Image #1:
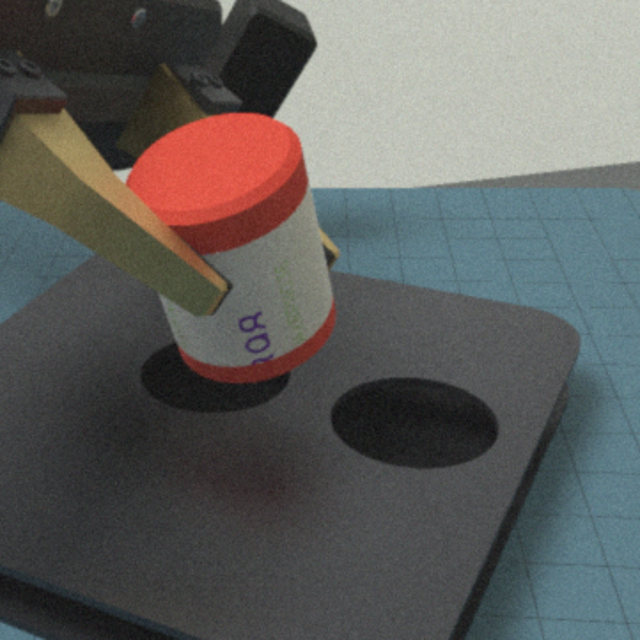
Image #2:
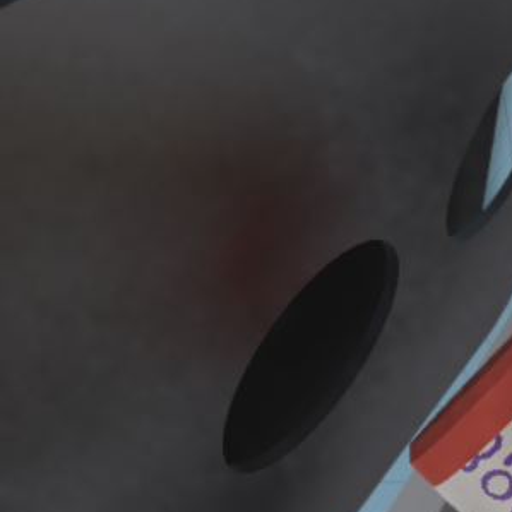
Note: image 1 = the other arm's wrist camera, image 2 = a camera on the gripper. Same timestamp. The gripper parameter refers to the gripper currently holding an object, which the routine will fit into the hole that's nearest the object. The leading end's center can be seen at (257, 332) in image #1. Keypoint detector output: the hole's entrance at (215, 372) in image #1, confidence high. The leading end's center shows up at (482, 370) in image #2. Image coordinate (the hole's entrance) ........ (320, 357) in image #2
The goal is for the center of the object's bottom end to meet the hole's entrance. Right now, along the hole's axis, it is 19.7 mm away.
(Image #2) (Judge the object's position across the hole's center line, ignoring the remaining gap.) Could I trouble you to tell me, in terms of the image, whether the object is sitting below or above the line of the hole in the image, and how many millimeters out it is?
Above, 11 mm
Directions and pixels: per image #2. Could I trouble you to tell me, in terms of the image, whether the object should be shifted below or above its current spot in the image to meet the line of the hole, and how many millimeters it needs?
Below, 11 mm
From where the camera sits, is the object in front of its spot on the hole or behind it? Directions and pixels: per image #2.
behind
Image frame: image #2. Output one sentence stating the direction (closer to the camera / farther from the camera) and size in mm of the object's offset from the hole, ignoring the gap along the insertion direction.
The object is 14 mm farther from the camera.
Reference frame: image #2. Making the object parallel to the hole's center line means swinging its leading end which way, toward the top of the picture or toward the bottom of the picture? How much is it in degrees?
13° down
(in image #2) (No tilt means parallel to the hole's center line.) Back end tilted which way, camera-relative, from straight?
Away from the camera.
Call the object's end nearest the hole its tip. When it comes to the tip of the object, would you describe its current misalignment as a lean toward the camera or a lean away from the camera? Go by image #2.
Toward
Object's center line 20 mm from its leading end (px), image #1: (239, 267)
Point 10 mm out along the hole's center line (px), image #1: (214, 339)
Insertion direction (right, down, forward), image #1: [0.05, 0.80, 0.60]
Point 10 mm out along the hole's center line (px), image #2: (376, 390)
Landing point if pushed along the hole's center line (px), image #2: (384, 311)
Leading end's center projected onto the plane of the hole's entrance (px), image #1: (256, 400)
